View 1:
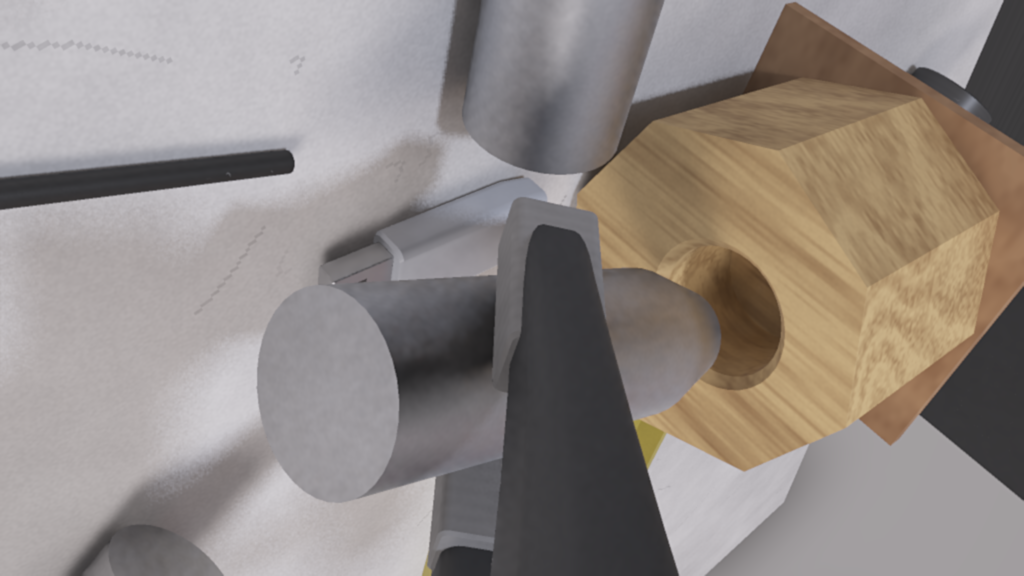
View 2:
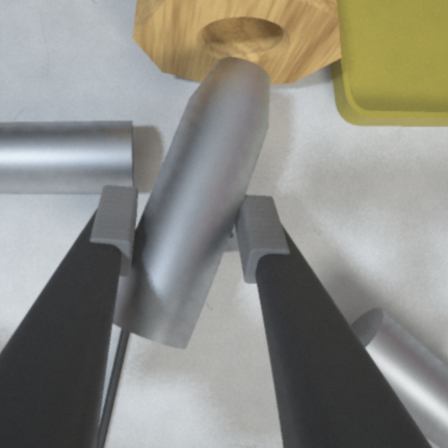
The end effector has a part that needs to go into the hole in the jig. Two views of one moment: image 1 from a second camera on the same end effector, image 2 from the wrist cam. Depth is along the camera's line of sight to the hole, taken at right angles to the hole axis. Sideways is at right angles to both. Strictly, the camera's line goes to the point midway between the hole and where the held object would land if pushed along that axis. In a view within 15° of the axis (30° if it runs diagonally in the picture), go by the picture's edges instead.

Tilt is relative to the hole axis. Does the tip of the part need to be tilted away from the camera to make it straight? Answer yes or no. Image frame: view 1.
no
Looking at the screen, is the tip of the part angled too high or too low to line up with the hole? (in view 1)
Too low
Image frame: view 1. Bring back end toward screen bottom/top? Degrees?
Toward screen bottom, 9°
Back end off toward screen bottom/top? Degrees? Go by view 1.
Toward screen top, 9°
